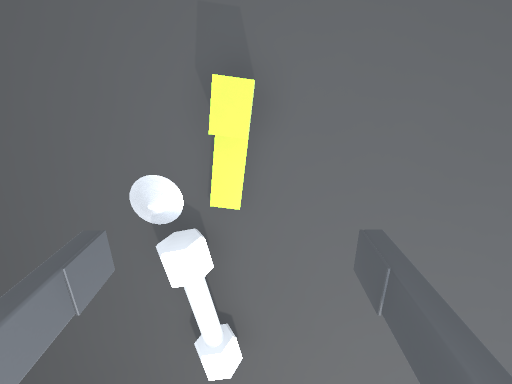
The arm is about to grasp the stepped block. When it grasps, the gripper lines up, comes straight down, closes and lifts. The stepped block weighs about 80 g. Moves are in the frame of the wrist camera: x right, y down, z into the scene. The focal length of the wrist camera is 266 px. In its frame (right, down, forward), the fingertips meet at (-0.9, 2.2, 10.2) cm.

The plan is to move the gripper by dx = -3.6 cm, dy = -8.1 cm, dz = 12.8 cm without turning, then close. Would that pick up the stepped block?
Yes

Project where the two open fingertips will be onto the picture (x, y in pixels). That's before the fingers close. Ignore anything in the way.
(149, 124) and (258, 123)
